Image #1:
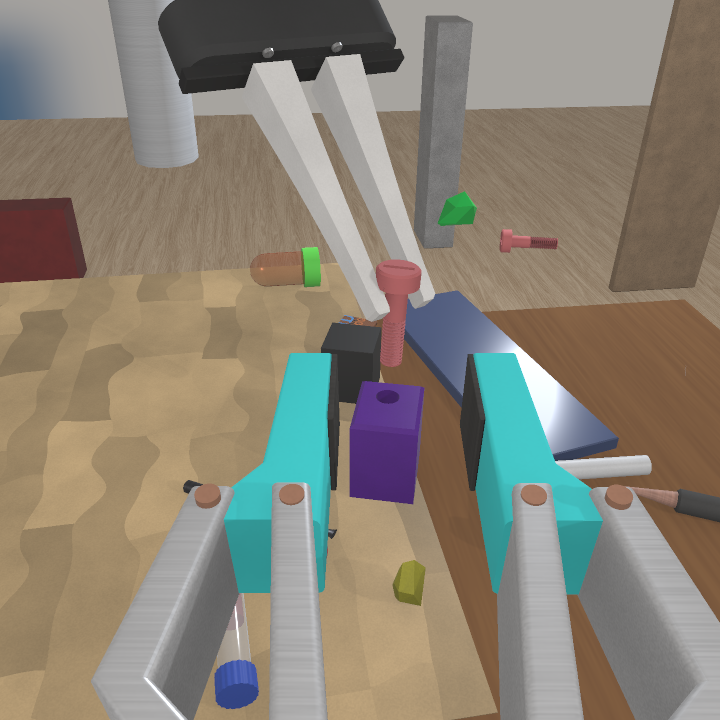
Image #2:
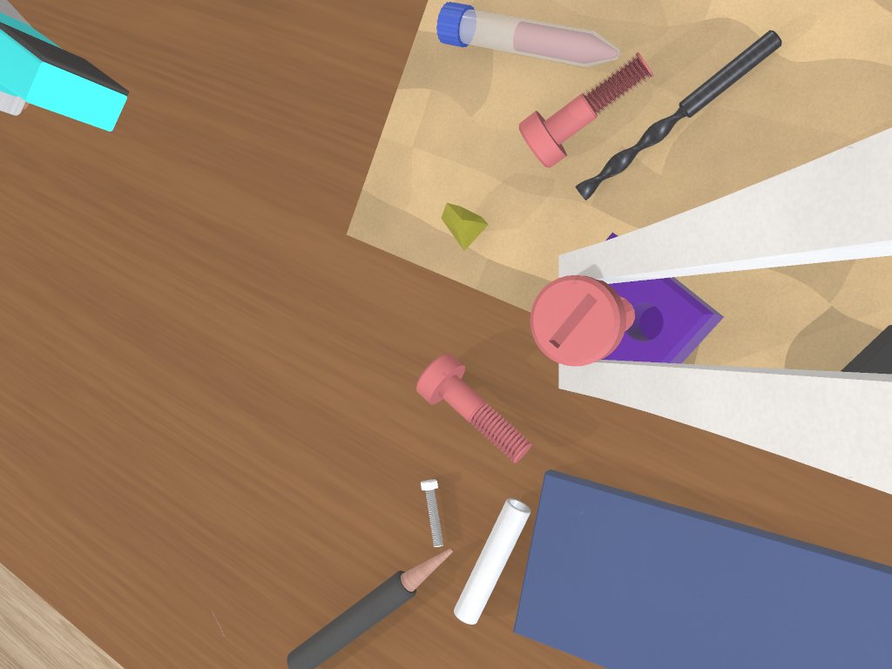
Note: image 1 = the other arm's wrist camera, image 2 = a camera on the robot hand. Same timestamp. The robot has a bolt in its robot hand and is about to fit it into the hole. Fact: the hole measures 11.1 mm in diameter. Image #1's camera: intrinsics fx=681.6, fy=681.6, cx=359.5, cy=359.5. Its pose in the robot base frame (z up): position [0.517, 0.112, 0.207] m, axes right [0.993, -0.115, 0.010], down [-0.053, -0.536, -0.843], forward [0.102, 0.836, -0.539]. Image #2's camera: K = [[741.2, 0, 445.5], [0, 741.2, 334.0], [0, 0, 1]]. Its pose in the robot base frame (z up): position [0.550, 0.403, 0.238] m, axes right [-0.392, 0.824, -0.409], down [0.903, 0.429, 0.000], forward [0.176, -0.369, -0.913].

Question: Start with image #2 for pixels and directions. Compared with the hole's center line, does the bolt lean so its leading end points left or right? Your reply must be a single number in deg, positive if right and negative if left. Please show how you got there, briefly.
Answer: Leading end at (616, 315)
30 mm back along its center line: (590, 318)
If it were straight, that would be at (589, 311)
The difference has a component of 0.4 px right
At about 4.4 px/mm, that's 0.4 / 4.4 = 0.1 mm
Its rear end leans asin(0.1 / 30) = 0° that way
Answer: 0
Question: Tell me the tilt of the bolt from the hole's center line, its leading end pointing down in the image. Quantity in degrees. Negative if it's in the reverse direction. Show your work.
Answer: Leading end at (616, 315)
30 mm back along its center line: (590, 318)
If it were straight, that would be at (589, 311)
The difference has a component of 6.8 px down in the image
At about 4.43 px/mm, that's 6.8 / 4.43 = 1.5 mm
Its rear end leans asin(1.5 / 30) = 3° that way, so its leading end points up in the image
Answer: -3
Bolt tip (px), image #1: (390, 361)
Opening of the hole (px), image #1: (387, 396)
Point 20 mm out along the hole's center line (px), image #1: (389, 360)
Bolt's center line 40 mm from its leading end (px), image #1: (397, 279)
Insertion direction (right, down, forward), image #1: [-0.01, 0.84, 0.54]
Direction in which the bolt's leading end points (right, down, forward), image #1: [-0.05, 0.86, 0.51]
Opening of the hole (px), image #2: (643, 322)
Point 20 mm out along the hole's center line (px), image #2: (630, 321)
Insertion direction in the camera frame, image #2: [0.41, 0.00, 0.91]
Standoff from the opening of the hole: 22.0 mm
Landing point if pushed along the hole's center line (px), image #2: (631, 316)
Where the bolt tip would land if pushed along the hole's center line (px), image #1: (389, 401)
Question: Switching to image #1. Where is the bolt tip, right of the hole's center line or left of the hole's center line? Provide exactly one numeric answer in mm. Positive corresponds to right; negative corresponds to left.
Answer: 0.7
